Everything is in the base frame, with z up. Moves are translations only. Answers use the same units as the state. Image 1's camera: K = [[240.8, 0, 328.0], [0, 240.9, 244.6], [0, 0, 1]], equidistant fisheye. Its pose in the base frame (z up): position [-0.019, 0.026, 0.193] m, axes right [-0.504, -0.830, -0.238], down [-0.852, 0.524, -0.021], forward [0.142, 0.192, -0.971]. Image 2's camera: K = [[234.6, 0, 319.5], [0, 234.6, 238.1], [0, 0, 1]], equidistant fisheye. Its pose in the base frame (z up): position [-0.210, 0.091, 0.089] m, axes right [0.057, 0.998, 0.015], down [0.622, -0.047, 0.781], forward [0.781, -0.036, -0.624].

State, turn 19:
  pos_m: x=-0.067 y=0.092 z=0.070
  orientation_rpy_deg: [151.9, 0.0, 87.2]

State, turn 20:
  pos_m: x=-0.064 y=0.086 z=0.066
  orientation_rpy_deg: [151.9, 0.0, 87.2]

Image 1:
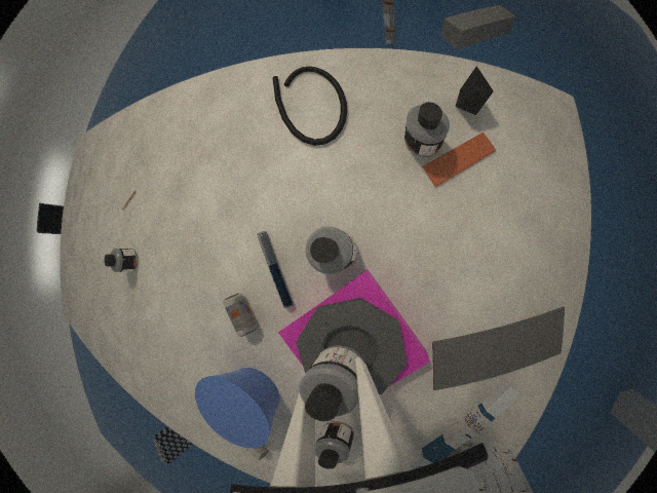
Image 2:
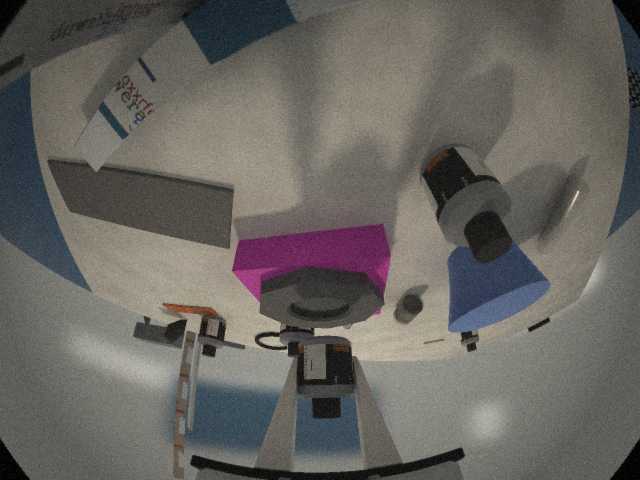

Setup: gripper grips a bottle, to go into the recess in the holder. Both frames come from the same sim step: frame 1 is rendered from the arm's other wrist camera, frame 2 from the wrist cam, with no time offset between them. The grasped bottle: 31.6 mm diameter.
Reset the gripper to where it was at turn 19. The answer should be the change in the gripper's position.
x=-0.003 y=0.006 z=0.004

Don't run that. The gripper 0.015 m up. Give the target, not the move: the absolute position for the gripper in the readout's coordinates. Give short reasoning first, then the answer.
Now at x=-0.064 y=0.086 z=0.066
Move by x=0.000 y=0.000 z=0.015
x: -0.064 + 0.000 = -0.064
y: 0.086 + 0.000 = 0.086
z: 0.066 + 0.015 = 0.081
Answer: x=-0.064 y=0.086 z=0.081
